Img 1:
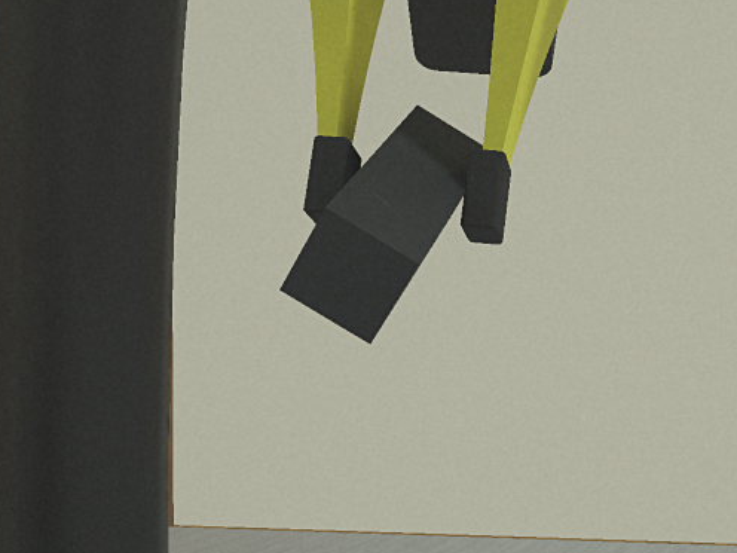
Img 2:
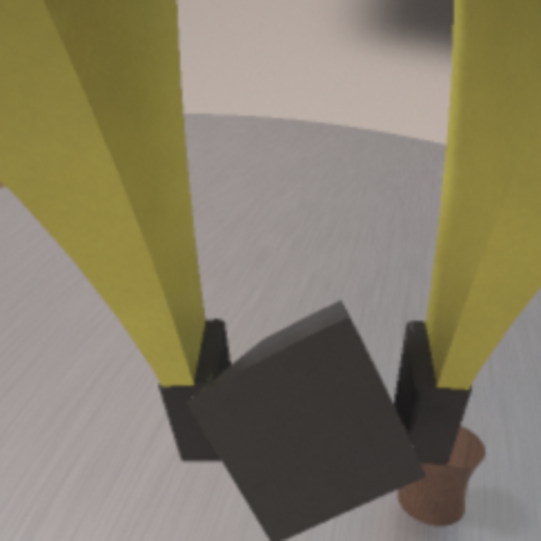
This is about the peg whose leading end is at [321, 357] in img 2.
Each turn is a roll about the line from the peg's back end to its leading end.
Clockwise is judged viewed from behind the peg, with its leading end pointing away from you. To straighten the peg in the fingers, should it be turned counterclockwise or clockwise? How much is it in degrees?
28° clockwise

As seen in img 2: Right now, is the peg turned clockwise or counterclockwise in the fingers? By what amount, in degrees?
28° counterclockwise

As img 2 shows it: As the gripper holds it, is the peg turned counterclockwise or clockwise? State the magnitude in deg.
28° counterclockwise

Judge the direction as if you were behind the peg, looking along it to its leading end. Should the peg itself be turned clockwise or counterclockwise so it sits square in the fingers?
clockwise
